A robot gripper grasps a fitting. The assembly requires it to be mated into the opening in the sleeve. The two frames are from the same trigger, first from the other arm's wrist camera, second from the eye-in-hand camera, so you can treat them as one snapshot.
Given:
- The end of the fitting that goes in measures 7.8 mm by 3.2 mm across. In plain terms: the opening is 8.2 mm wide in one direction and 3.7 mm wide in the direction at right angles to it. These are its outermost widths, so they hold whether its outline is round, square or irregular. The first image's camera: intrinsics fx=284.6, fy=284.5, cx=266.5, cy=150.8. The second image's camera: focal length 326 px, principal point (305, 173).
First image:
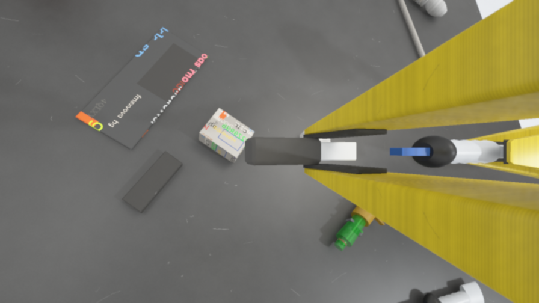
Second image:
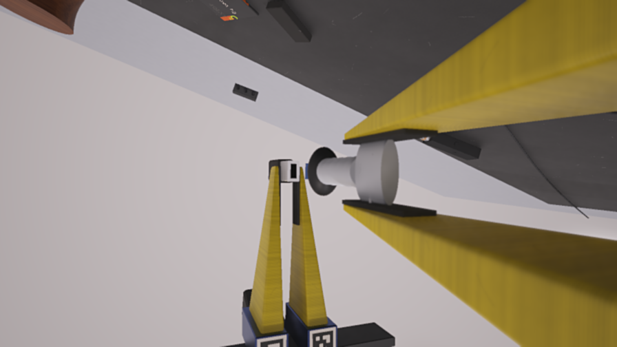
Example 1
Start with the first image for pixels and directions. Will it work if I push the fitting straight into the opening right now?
Yes. It's lined up and straight, so push it straight in.
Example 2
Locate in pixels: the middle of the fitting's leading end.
(395, 151)
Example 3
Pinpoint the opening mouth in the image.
(347, 151)
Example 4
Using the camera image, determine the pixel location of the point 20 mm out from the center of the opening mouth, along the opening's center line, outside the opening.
(389, 151)
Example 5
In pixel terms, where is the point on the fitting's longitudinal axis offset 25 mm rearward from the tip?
(442, 151)
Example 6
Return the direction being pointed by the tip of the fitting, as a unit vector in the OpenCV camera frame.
[-0.96, 0.00, -0.28]
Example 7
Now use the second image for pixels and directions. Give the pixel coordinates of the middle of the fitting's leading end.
(308, 171)
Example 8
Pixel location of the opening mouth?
(293, 171)
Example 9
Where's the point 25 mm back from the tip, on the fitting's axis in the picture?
(328, 171)
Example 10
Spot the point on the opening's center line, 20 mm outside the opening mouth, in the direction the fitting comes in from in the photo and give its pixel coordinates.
(305, 171)
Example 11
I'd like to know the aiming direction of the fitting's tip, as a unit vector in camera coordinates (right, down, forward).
[-0.33, -0.01, 0.94]
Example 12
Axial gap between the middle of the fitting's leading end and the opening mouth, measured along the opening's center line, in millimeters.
23 mm
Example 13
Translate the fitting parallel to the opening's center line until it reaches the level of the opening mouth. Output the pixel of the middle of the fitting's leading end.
(293, 171)
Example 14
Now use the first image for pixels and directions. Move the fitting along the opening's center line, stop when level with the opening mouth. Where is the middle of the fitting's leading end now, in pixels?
(347, 151)
